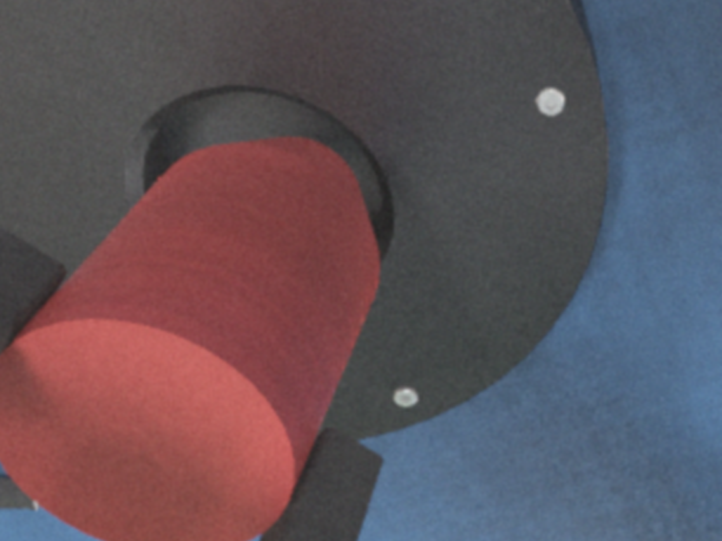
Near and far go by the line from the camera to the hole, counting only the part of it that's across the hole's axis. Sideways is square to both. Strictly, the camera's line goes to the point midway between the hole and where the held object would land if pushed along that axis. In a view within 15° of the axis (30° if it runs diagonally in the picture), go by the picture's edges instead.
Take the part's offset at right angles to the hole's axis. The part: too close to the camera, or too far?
Too close
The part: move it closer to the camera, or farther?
Farther
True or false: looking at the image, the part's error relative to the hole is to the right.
True
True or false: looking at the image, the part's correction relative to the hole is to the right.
False
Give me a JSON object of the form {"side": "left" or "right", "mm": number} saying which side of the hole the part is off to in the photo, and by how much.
{"side": "right", "mm": 5}
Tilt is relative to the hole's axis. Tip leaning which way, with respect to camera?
Away from the camera.
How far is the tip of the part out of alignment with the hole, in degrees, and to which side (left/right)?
8 degrees, right
